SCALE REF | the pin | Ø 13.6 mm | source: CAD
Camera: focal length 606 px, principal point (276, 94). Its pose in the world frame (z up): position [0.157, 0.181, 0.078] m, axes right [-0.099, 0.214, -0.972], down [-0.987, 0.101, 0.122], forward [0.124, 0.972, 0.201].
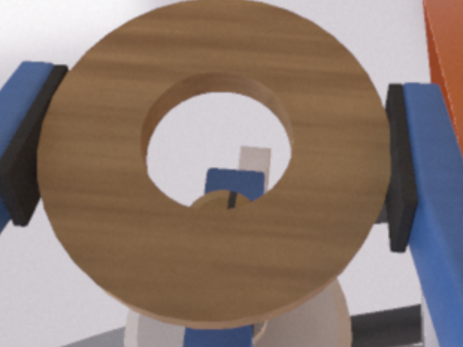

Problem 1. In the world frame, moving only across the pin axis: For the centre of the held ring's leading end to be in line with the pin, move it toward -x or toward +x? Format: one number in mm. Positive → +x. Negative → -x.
-10.8
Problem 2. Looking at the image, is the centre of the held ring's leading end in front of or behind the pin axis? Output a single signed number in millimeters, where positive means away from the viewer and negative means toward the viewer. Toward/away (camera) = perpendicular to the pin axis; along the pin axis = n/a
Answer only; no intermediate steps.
11.5
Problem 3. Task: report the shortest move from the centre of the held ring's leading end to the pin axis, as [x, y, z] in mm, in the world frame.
[-10.8, -4.2, -0.5]
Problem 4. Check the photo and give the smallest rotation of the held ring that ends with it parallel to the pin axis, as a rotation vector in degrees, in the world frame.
[0, 0, 0]
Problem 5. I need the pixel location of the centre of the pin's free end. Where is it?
(220, 225)
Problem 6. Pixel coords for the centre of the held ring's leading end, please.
(219, 154)
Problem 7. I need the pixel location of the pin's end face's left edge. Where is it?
(191, 230)
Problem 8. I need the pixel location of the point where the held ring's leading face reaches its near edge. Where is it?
(245, 326)
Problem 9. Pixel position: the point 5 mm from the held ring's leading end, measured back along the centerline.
(217, 142)
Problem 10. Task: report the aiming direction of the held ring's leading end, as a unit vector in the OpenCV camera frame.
[-0.03, 0.49, 0.87]
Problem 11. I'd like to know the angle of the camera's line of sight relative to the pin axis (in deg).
17°
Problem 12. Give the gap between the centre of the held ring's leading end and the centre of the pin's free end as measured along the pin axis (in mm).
2.0 mm
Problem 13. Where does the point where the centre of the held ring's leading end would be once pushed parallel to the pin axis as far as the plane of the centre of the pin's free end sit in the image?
(219, 159)
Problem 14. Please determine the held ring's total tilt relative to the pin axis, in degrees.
0°
